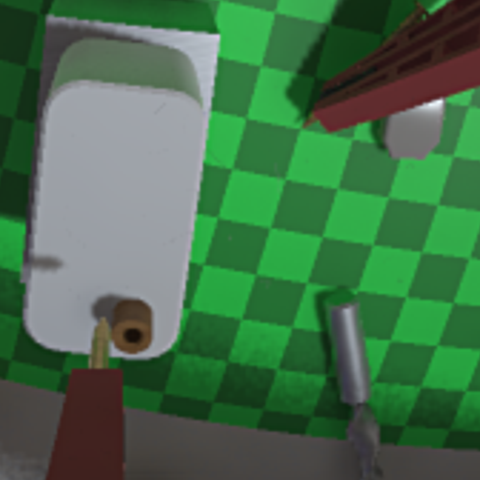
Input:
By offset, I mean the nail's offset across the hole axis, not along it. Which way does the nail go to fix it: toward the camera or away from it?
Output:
Away from the camera, 10.5 mm.
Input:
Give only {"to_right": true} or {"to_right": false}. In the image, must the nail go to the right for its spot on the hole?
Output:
{"to_right": true}
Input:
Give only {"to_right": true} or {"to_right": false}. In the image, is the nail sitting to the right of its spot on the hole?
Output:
{"to_right": false}
